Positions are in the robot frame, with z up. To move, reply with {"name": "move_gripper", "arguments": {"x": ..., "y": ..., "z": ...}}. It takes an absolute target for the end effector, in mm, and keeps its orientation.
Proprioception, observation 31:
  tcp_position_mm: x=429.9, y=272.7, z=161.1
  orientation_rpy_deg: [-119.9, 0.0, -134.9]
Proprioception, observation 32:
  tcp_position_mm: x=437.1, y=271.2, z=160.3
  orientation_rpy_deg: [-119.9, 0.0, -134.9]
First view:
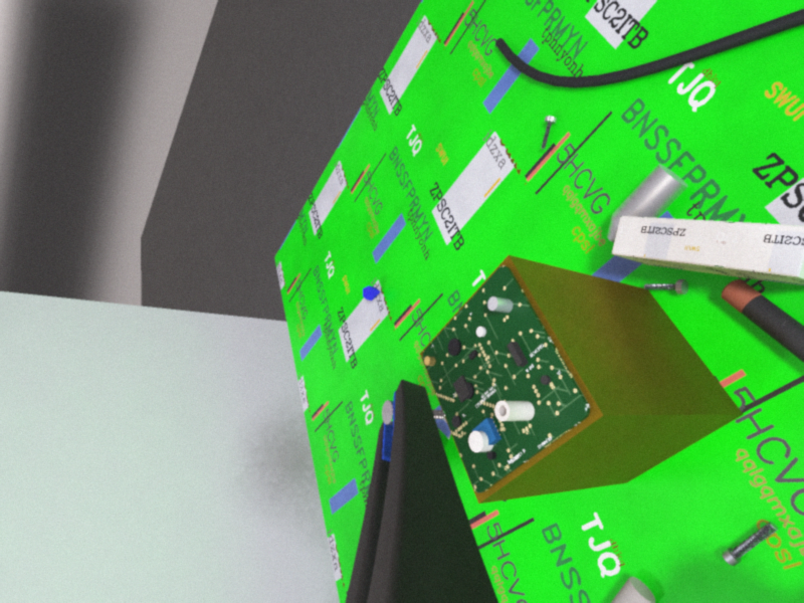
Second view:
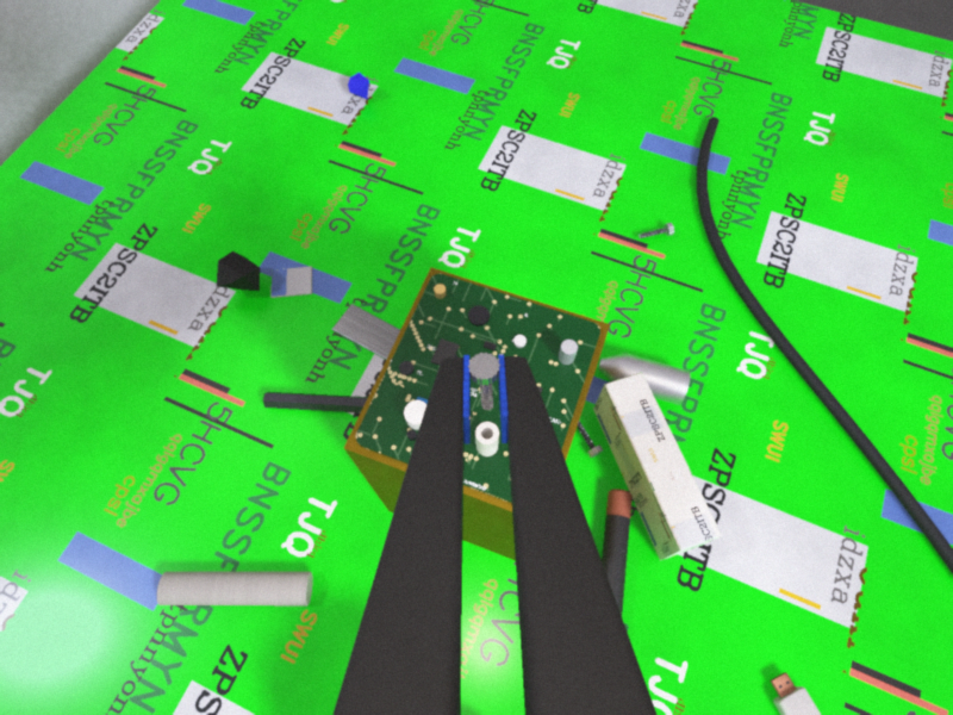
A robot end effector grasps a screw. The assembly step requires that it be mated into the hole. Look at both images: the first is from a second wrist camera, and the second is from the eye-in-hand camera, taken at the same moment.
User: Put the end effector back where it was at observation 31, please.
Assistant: {"name": "move_gripper", "arguments": {"x": 429.9, "y": 272.7, "z": 161.1}}
